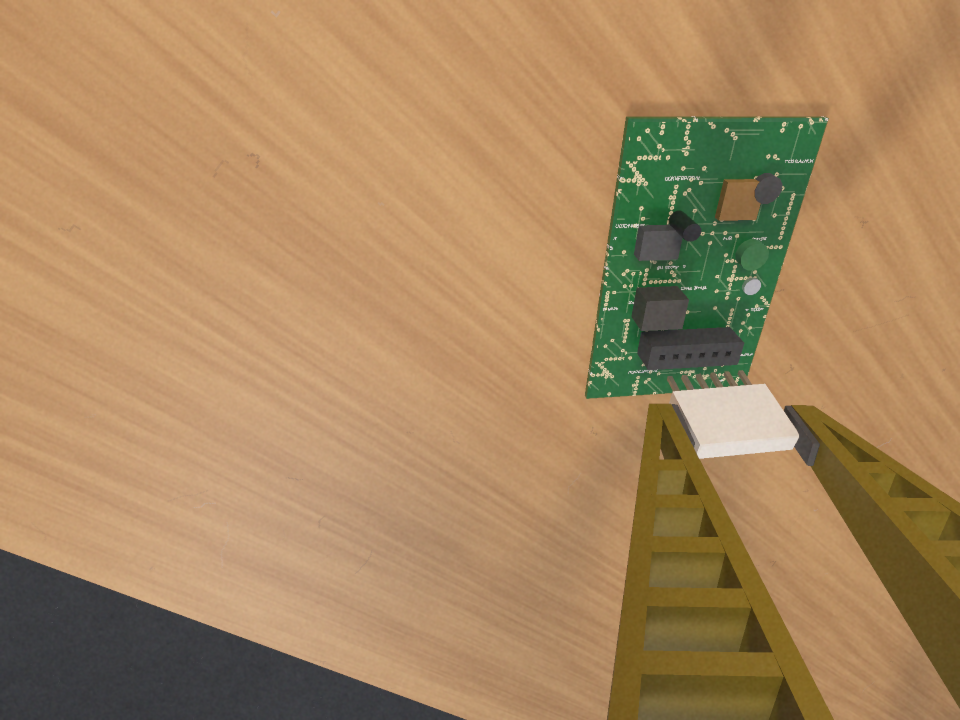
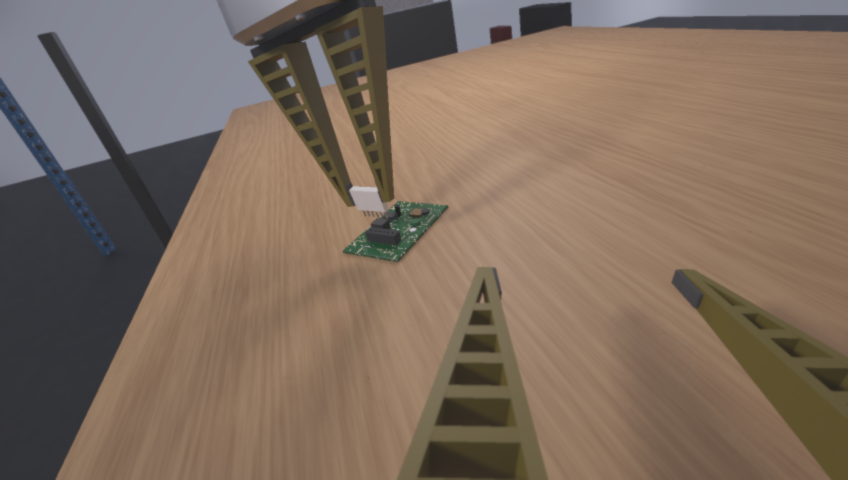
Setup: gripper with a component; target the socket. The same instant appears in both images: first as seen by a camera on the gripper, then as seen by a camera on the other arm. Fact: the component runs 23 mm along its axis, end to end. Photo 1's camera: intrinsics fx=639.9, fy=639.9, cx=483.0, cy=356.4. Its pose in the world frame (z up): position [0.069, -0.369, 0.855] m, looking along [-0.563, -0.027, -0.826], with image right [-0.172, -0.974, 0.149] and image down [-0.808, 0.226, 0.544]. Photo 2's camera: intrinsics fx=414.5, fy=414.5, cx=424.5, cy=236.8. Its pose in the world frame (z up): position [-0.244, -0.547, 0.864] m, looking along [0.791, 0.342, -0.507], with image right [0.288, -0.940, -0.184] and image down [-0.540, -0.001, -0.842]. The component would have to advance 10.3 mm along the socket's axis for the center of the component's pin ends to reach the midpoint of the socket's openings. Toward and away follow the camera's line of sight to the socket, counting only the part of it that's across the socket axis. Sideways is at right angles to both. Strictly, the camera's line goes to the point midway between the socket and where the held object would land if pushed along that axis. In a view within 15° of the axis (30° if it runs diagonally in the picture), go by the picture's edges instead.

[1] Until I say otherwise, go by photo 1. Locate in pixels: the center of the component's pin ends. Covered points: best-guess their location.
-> [705, 374]

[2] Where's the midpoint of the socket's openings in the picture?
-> [695, 356]

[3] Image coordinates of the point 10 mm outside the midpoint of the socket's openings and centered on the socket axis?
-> [713, 378]

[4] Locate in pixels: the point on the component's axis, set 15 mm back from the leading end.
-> [732, 421]

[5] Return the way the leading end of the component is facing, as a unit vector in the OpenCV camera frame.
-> [-0.14, -0.66, 0.74]

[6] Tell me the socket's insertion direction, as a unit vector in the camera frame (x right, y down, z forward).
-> [-0.15, -0.54, 0.83]

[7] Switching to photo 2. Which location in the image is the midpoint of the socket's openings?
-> [381, 231]

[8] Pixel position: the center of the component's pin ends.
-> [376, 216]

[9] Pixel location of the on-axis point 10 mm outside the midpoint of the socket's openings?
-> [378, 218]

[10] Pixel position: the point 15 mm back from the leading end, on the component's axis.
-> [368, 198]

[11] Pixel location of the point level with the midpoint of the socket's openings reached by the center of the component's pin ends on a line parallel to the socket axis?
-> [379, 229]

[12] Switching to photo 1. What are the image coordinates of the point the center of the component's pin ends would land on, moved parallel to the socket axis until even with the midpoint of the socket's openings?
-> [686, 351]

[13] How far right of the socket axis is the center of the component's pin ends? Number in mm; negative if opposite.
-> -1.0

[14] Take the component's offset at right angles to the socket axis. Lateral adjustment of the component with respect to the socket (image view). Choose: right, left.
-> Right

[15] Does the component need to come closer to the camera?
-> No.

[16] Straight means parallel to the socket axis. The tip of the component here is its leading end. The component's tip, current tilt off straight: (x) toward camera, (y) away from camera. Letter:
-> x

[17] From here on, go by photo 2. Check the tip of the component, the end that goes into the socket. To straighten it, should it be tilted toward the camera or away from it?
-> Toward the camera

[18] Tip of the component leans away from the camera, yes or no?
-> Yes
